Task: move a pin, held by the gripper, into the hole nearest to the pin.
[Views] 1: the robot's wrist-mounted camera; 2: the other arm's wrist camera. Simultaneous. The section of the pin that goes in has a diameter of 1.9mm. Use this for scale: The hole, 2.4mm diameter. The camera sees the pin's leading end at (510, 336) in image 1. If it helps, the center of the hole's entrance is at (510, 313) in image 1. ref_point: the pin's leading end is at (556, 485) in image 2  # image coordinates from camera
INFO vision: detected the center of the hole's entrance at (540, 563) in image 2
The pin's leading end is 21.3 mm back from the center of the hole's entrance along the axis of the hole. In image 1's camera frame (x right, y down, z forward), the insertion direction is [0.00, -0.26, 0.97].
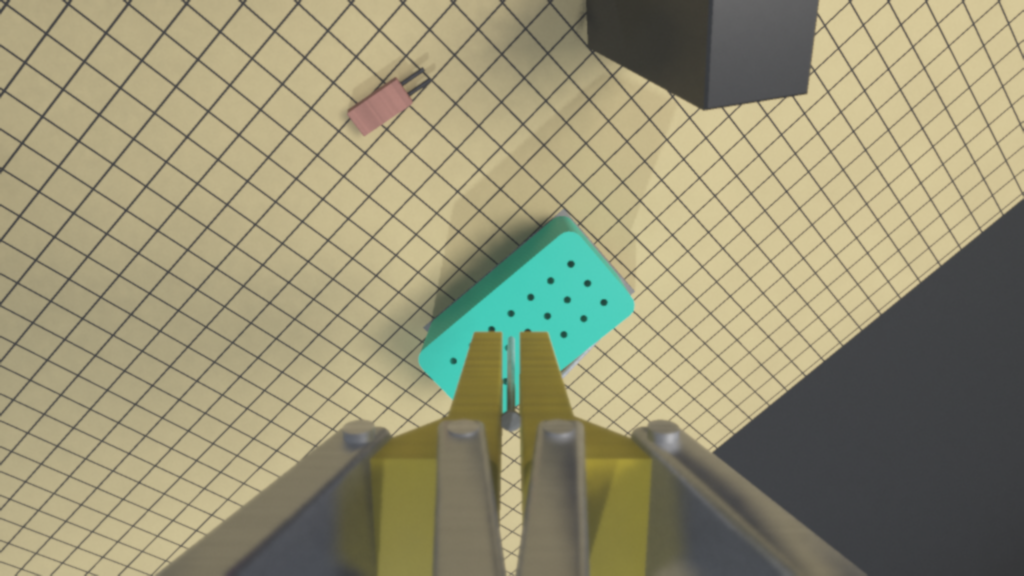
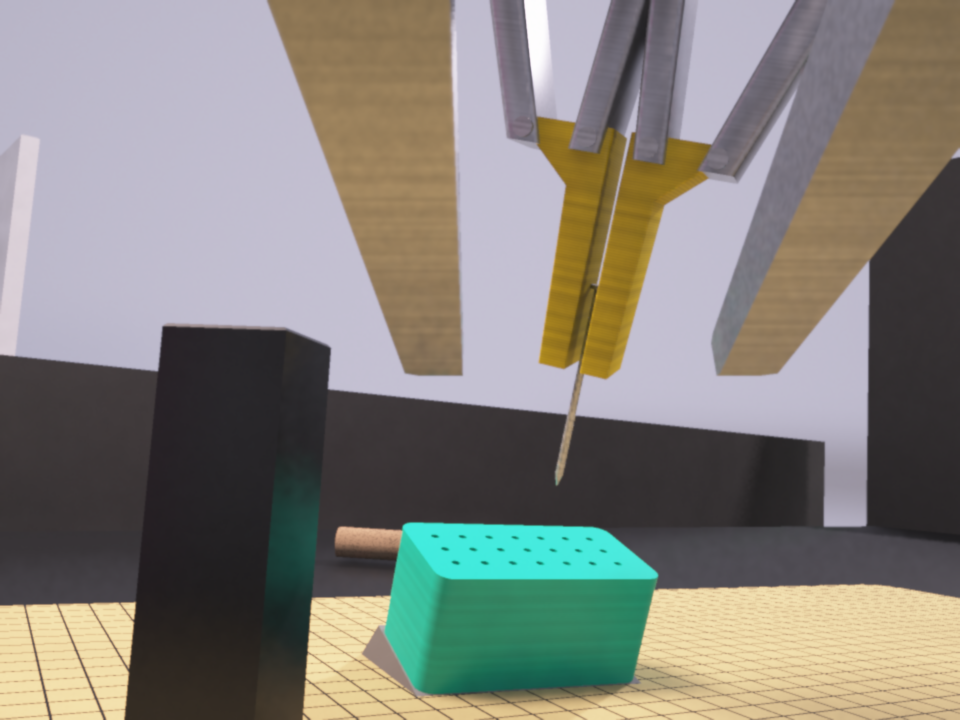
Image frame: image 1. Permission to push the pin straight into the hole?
Yes. It's lined up and straight, so slide it straight in.
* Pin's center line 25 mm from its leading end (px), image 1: (510, 371)
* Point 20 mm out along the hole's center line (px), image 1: (510, 335)
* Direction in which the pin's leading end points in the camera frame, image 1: [0.00, -0.26, 0.97]
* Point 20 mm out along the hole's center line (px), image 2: (555, 489)
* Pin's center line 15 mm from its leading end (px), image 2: (568, 428)
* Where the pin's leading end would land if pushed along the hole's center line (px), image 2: (540, 563)
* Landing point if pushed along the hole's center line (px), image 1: (510, 312)
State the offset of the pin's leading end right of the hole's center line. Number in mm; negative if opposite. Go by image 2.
0.0
